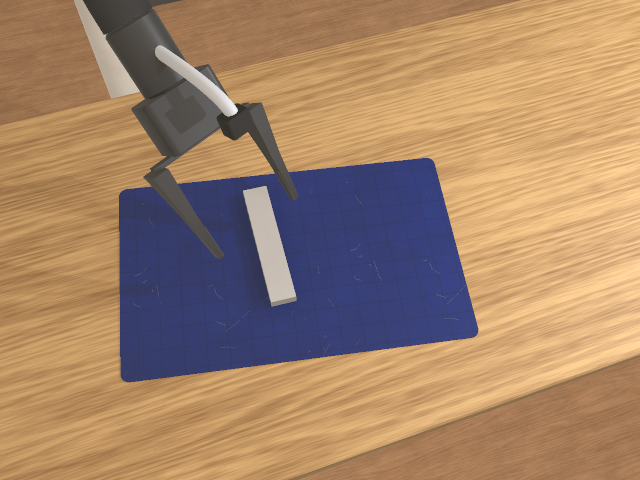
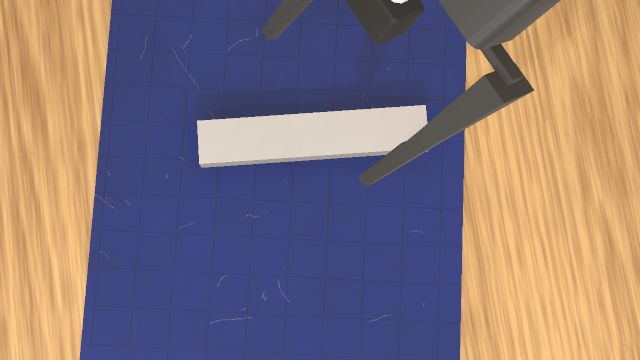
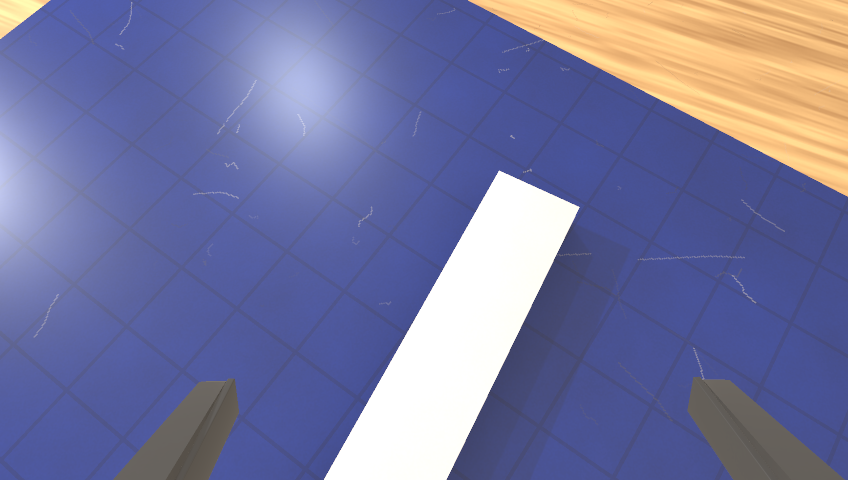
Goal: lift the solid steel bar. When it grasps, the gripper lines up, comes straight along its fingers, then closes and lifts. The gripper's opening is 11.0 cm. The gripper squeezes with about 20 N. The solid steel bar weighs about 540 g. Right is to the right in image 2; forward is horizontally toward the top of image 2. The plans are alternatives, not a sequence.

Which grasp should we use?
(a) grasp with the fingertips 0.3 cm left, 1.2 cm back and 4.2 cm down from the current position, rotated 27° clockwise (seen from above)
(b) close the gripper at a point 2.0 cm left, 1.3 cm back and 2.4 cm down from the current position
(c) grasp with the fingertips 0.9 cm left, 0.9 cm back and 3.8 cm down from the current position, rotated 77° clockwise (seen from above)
(a)

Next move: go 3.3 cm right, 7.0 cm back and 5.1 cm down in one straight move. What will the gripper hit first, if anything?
The solid steel bar

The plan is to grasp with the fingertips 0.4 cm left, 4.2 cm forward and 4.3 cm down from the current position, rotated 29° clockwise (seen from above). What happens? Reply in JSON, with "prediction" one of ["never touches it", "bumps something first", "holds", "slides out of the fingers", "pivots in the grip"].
{"prediction": "bumps something first"}

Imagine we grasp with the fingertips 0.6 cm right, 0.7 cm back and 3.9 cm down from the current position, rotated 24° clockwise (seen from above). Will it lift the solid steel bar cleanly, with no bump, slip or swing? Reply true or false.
true

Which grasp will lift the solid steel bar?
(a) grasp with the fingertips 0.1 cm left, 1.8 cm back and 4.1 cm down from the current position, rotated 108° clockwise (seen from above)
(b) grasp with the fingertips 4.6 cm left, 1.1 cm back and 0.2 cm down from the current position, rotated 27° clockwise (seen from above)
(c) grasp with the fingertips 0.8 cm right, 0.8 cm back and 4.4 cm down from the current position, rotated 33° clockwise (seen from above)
(c)

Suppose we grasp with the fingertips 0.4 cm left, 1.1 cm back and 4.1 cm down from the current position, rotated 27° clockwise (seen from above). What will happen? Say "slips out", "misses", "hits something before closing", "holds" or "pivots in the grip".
holds
